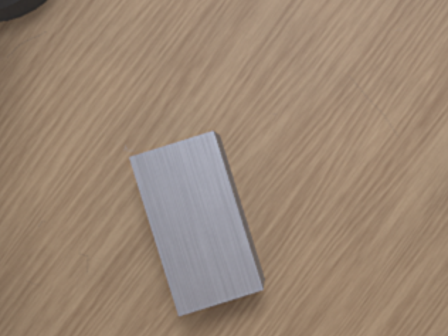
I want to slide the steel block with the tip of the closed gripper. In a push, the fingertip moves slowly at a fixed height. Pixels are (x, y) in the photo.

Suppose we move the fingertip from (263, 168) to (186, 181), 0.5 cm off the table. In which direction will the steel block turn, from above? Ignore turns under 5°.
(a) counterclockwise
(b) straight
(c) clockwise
a
